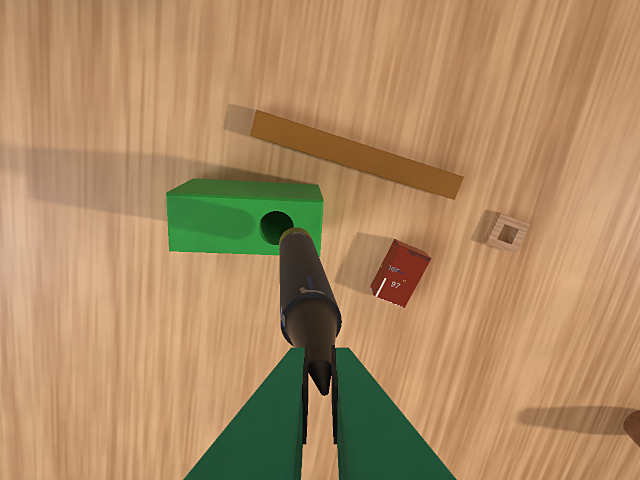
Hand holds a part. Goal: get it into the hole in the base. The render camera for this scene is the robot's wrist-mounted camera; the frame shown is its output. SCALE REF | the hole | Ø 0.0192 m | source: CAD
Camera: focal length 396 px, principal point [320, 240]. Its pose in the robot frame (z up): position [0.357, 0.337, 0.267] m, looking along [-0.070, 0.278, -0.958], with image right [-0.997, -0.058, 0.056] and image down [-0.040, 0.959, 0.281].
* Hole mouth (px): [276, 228]
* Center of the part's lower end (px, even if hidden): [295, 243]
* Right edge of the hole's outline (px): [294, 230]
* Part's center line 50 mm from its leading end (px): [301, 273]
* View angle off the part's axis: 14 deg
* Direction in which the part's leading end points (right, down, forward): [-0.10, -0.22, 0.97]
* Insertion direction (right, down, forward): [-0.06, -0.28, 0.96]

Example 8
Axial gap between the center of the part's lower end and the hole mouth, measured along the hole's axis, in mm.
Can't tell exactly when looking along the axis: about 9 to 31 mm. A look from the side would help.
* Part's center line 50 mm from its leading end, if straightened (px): [295, 280]
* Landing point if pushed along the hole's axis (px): [296, 234]

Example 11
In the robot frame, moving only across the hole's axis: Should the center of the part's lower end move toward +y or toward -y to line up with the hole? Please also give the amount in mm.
-y, 3 mm

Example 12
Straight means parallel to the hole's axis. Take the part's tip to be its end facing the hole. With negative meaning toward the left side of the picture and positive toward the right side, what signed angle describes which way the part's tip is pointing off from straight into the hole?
-2°

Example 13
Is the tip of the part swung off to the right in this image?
No.

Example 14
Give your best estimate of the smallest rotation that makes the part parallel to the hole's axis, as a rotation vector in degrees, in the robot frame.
[-4, 3, 0]

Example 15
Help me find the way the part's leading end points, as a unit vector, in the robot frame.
[0.04, 0.06, -1.00]

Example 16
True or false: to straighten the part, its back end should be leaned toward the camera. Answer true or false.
false

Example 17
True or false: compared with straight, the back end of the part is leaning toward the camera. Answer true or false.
true

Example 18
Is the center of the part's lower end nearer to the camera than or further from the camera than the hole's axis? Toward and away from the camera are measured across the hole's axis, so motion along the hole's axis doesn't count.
Further

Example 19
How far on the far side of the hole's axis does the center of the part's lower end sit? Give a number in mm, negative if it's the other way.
+2
